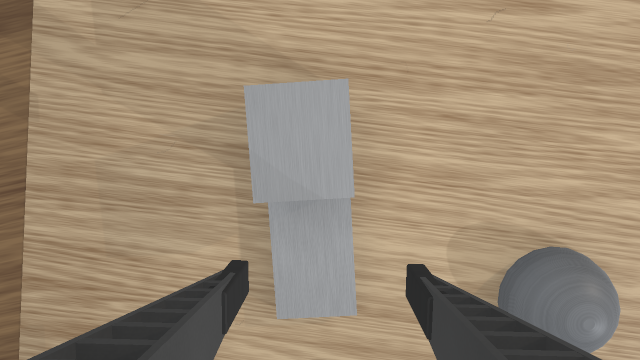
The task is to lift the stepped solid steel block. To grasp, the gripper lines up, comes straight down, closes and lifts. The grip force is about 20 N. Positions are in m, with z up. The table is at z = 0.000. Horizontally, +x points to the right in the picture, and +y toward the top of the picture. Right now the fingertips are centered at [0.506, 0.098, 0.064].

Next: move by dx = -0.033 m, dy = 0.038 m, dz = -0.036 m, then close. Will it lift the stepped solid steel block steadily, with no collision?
No
